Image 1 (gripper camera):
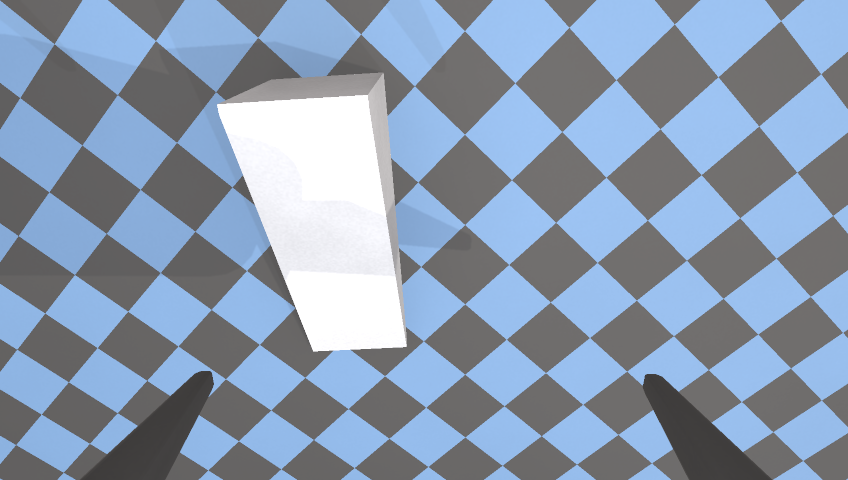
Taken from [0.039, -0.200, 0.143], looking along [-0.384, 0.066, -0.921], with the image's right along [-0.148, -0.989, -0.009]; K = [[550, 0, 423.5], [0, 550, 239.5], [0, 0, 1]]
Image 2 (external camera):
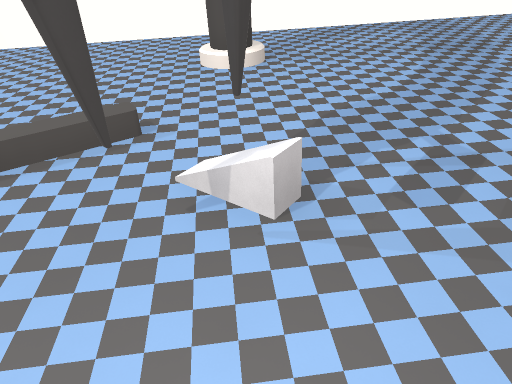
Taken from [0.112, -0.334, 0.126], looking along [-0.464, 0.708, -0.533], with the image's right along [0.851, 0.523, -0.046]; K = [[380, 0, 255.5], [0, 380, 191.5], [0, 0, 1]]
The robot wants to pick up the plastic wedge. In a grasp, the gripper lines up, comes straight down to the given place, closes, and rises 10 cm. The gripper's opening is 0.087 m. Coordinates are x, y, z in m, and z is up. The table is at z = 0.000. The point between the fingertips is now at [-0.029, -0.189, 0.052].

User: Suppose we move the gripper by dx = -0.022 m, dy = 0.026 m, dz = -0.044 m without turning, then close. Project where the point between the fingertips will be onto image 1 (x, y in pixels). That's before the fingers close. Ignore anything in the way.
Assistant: [350, 356]

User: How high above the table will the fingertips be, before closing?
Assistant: 0.008 m

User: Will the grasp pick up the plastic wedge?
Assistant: No.

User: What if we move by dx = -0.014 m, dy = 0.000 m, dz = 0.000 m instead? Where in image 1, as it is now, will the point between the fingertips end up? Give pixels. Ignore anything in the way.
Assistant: [437, 435]
